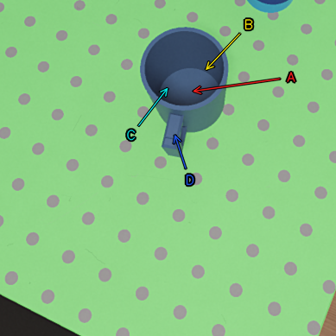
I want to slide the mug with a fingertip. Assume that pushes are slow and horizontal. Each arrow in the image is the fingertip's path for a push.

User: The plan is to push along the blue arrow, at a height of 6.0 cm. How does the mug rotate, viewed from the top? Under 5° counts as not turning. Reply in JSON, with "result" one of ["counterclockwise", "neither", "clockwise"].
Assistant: {"result": "clockwise"}

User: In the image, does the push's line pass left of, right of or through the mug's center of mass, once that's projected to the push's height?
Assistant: Left of it

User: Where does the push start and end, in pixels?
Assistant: From (185, 168) to (175, 135)
